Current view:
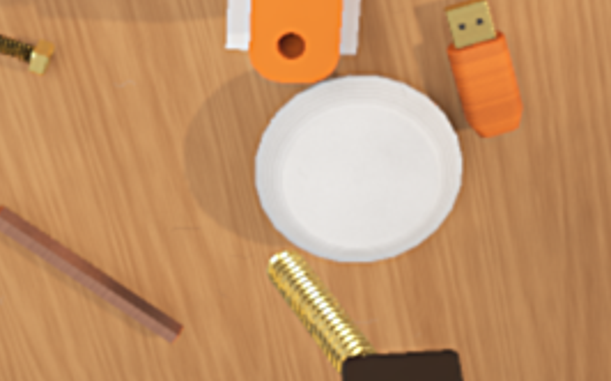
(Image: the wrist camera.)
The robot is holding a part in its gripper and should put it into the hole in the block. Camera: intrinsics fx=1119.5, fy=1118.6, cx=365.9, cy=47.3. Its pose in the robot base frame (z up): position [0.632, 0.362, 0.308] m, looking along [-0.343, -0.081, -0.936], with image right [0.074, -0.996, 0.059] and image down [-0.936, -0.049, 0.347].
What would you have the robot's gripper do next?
Tilt the part's back end 25.3 degrees to the left and 5.2 degrees toward the viewer, pivoting on its leading end. Move the part 1 mm to the right and 3 mm toward the viewer. Then push it straight in.

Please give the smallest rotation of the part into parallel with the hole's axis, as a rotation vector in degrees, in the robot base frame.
[-26, 4, 0]

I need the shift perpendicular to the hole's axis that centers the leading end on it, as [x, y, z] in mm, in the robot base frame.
[3.5, -0.6, 0.0]

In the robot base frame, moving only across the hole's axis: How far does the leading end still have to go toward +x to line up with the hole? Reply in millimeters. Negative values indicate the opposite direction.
3

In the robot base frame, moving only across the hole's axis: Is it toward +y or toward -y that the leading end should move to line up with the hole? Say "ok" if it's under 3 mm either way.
ok
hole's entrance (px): (291,46)
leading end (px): (283,265)
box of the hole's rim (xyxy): [276, 32, 305, 59]
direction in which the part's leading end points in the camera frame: [-0.48, -0.40, 0.79]
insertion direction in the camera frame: [-0.06, -0.35, 0.94]
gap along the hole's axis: 85 mm
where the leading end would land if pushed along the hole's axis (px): (287,60)
